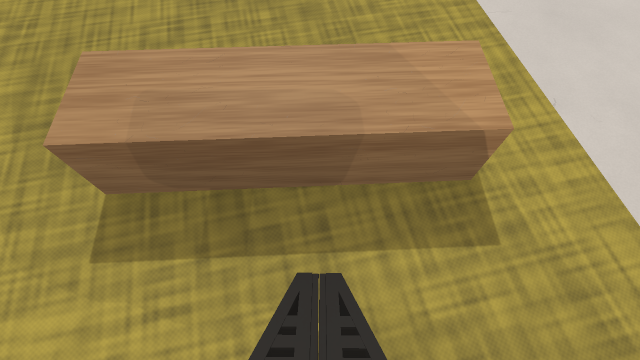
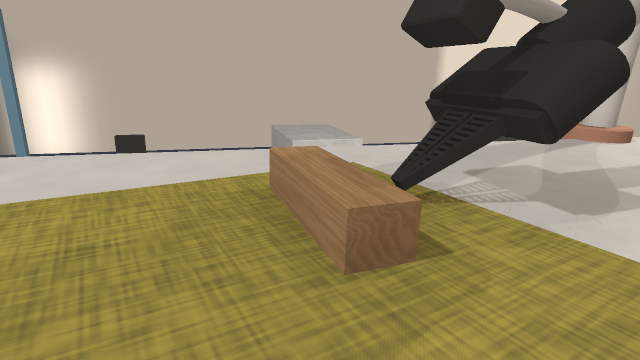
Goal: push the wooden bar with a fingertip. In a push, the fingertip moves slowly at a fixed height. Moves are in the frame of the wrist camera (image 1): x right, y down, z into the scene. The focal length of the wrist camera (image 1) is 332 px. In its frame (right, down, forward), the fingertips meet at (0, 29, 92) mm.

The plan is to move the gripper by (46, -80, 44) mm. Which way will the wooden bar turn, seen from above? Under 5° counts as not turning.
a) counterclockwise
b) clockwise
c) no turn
a

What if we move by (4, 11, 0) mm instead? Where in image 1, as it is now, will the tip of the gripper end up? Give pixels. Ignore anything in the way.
(334, 326)

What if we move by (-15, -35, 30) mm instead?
(278, 163)
